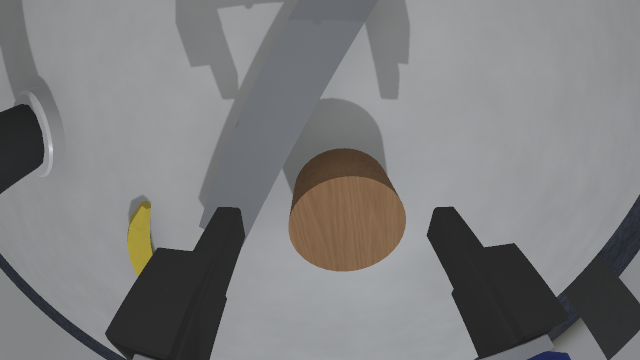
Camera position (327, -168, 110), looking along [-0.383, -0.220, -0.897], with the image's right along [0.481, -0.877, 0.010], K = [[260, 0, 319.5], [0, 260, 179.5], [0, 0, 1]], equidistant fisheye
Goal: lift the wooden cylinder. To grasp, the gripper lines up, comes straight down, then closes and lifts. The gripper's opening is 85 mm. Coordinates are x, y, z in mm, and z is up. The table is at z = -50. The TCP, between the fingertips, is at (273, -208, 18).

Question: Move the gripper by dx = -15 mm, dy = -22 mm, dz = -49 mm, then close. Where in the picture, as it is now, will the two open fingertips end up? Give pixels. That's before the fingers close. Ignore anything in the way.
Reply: (286, 208) and (413, 207)

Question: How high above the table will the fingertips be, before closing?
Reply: 19 mm

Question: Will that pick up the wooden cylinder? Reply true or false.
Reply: true

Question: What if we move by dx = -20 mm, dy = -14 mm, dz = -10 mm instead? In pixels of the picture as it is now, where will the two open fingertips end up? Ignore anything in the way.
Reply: (260, 248) and (417, 247)

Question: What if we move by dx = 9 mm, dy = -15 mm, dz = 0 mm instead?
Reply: (282, 221) and (461, 217)
